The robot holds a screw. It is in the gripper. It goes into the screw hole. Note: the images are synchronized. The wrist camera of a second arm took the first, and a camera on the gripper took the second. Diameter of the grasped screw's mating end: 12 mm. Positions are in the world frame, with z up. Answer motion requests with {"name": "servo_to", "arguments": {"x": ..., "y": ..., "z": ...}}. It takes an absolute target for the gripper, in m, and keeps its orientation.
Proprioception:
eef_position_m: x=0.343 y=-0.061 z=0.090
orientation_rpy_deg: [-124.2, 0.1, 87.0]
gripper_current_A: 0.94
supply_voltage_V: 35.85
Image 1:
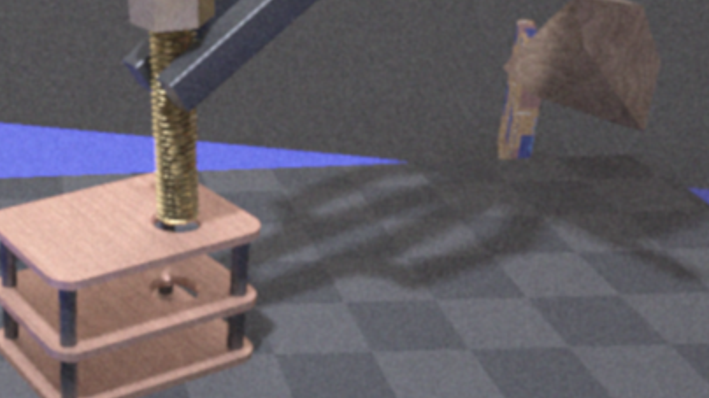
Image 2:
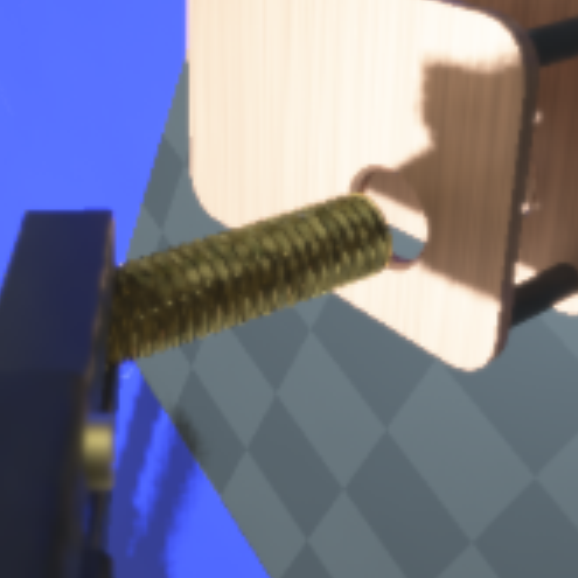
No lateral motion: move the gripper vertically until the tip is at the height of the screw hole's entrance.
{"name": "servo_to", "arguments": {"x": 0.343, "y": -0.061, "z": 0.087}}
